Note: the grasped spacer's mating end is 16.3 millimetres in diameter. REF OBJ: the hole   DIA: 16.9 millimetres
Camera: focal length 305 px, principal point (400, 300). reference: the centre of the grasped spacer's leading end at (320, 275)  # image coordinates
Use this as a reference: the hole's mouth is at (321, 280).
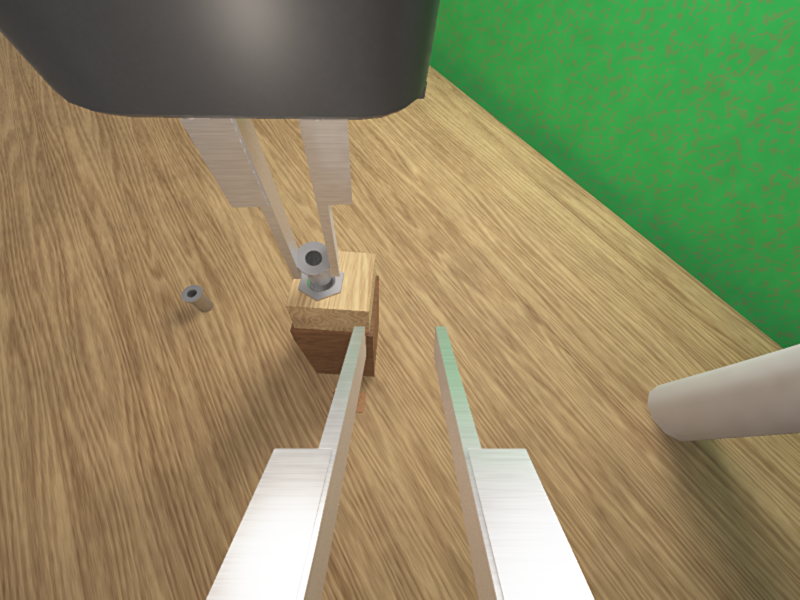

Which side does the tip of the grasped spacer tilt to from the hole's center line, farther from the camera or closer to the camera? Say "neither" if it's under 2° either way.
Farther
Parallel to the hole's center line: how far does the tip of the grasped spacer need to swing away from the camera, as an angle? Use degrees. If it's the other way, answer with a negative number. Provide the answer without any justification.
-21
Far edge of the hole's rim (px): (319, 272)
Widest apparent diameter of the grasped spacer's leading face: 23 px
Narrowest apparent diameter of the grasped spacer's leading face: 21 px
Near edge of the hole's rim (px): (323, 289)
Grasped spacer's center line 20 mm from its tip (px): (316, 265)
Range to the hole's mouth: 23.0 cm
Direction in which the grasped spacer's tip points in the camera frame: [-0.13, 0.24, 0.96]
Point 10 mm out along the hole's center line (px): (319, 271)
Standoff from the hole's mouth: 6.3 mm
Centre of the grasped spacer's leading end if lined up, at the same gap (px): (320, 275)
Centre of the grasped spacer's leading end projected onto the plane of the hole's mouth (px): (321, 280)
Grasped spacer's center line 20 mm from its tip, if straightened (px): (315, 255)
